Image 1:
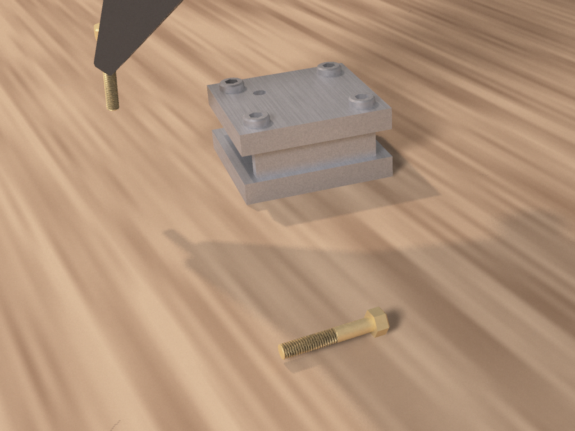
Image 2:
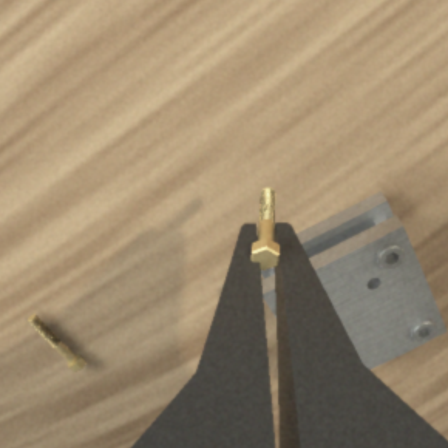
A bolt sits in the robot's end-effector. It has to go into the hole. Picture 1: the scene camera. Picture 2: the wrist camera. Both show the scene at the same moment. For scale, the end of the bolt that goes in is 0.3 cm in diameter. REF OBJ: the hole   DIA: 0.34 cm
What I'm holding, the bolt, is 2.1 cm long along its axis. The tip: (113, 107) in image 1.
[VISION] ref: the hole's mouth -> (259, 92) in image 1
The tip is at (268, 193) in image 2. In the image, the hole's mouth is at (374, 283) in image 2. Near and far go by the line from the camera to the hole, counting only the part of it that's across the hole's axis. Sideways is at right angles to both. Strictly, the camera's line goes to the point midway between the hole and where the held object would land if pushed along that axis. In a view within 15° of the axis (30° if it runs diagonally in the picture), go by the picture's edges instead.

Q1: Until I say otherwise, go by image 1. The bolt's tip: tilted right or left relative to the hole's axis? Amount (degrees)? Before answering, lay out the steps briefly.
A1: Tip at (113, 107)
10 mm back along its center line: (109, 69)
If it were straight, that would be at (106, 66)
The difference has a component of 3.3 px right
At about 4.48 px/mm, that's 3.3 / 4.48 = 0.7 mm
Its tail end leans asin(0.7 / 10) = 4° that way, so its tip points left
Answer: 4° left
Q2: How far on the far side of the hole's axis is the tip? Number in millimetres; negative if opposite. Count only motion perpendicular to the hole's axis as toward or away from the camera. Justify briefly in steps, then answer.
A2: Image 1: tip at (113, 107), hole at (259, 92)
Image 2: tip at (268, 193), hole at (374, 283)
Let g be the gap along the axis, d the offset away from image 1's camera, and s the offset to the right in image 1
s ≈ -35.6 mm
In image 1 it looks -0.7 mm out along the axis: 0.93 g + 0.36 d + 0.03 s = -0.7
In image 2 it looks -11.0 mm across the axis (right is positive): 0.99 d - 0.15 s = -11.0
Solving: g = 6.8 mm, d = -16.5 mm
Answer: -16.5
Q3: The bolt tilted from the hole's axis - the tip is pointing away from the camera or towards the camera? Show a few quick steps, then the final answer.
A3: If it were straight, the bolt would be seen about 69° from end-on
It's seen about 59° from end-on
Its tail end leans 69 - 59 = 10° towards the camera, so its tip points away from the camera
Answer: Away
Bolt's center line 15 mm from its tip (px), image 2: (266, 239)
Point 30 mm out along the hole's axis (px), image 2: (413, 366)
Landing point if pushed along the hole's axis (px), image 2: (264, 179)
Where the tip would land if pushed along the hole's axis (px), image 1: (117, 134)
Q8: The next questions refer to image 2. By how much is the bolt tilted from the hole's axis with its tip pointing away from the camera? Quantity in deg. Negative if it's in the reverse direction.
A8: -3
